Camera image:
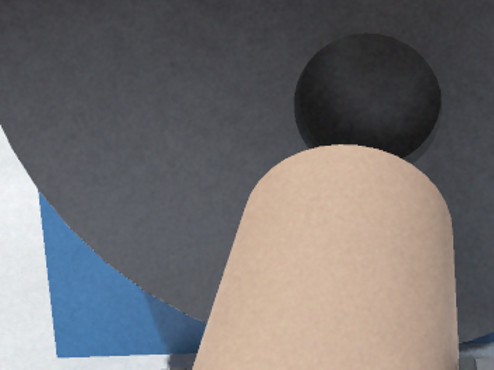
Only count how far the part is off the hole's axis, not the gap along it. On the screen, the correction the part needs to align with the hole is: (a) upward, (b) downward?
(a) upward
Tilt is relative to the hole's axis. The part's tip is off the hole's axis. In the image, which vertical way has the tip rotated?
Up
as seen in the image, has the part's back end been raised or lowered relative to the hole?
it's been lowered.
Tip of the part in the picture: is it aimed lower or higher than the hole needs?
higher
